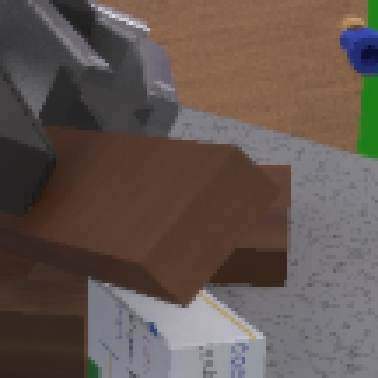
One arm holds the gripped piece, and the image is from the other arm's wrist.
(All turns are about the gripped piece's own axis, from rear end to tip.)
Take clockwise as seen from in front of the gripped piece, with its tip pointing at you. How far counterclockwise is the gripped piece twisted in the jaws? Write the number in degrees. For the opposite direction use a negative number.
-24
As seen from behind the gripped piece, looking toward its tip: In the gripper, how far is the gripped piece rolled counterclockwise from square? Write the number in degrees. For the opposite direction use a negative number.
24
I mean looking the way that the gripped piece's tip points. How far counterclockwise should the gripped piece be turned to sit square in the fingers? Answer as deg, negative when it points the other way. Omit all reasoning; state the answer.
-24
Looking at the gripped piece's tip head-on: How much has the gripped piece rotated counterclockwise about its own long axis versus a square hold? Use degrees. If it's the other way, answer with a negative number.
-24
